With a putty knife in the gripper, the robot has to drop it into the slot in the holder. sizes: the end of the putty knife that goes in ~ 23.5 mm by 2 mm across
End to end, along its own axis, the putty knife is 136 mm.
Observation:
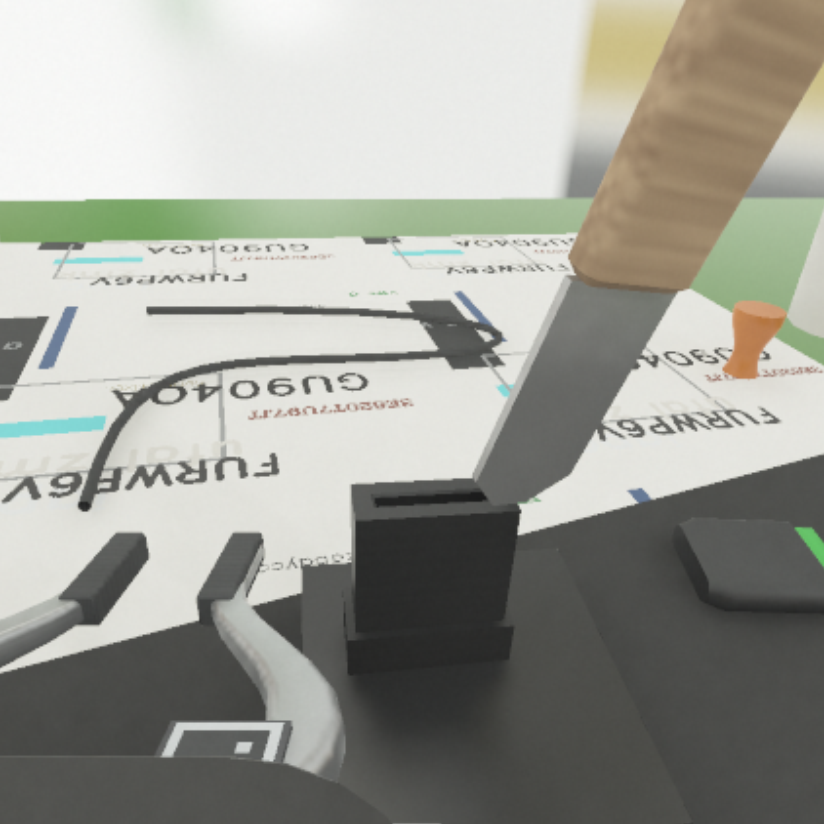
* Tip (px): [508, 502]
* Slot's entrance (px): [434, 497]
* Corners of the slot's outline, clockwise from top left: [374, 495], [489, 489], [494, 499], [376, 505]
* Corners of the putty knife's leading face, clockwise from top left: [490, 502], [523, 499], [525, 502], [492, 505]
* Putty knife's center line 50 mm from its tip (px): [620, 290]
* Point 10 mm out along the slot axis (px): [437, 457]
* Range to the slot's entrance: 14.5 cm
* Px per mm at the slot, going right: 4.7
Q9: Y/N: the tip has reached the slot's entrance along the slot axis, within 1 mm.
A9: Yes
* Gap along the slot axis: 1.0 mm
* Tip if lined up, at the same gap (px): [434, 493]
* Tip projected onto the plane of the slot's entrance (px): [507, 506]
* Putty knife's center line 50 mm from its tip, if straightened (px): [542, 263]
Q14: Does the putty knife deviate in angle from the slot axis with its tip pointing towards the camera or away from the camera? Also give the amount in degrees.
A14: Away, 6°
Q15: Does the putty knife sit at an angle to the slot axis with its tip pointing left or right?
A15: Left
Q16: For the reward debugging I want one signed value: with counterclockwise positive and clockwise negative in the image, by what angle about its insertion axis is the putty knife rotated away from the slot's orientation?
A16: 16°
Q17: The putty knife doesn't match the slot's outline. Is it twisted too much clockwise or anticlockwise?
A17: anticlockwise
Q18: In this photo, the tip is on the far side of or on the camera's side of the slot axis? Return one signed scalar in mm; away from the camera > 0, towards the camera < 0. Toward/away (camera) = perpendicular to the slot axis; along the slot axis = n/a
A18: -0.3
